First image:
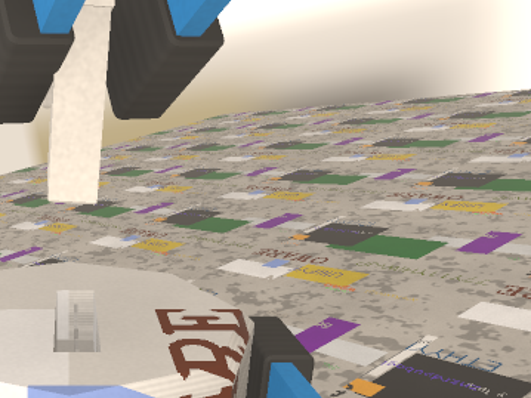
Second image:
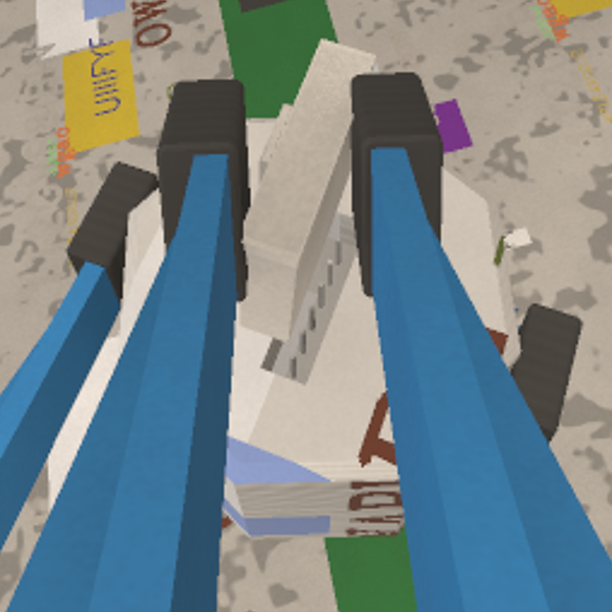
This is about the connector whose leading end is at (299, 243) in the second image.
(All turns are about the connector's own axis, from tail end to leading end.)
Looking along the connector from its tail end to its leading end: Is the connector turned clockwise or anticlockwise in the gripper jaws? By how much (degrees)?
21° clockwise
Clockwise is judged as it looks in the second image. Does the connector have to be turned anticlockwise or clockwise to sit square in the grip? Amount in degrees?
21° anticlockwise
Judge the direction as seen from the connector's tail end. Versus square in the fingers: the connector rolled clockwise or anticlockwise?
Clockwise
